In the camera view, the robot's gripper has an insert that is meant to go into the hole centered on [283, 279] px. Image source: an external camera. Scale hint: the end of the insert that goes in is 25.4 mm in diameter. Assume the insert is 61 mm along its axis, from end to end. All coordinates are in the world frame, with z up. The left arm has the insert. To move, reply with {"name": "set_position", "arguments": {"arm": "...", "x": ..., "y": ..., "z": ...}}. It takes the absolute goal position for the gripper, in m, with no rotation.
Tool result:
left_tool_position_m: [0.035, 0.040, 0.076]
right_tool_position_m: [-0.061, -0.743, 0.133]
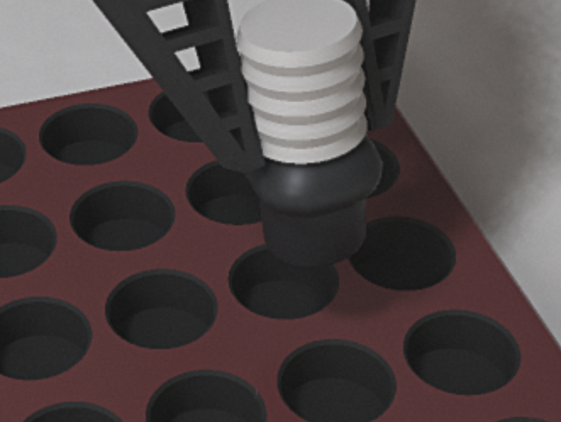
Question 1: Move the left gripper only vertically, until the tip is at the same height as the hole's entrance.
{"name": "set_position", "arguments": {"arm": "left", "x": 0.035, "y": 0.040, "z": 0.048}}
